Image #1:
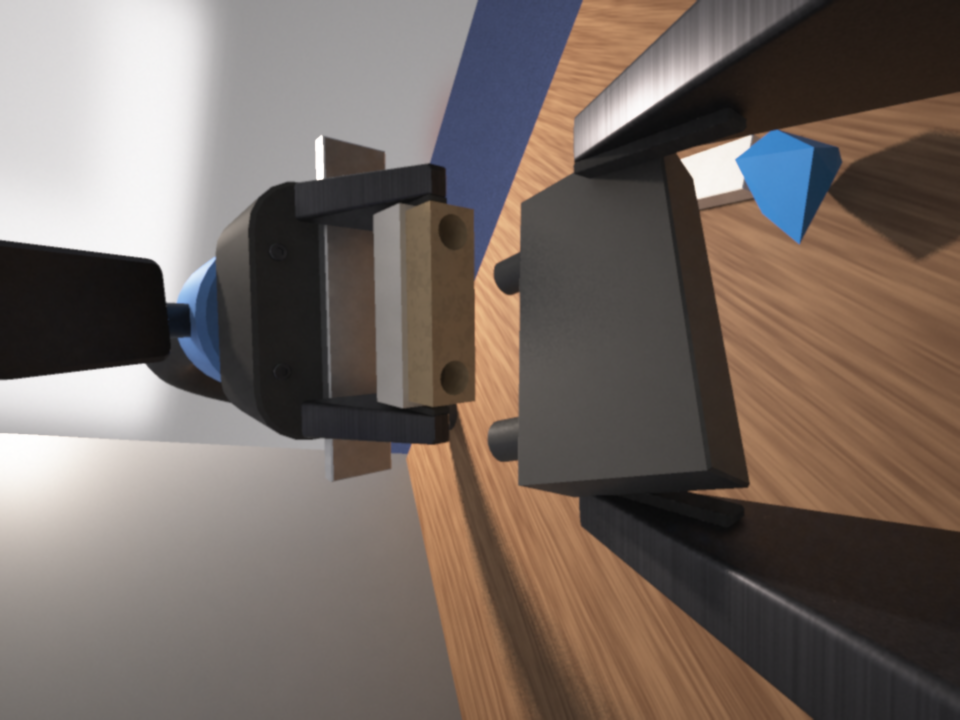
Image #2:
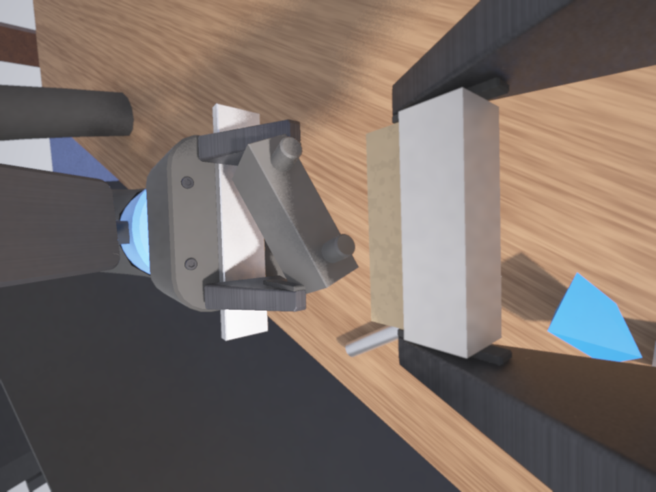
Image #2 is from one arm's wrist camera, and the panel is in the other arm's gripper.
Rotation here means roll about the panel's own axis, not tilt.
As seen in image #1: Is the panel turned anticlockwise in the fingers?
No
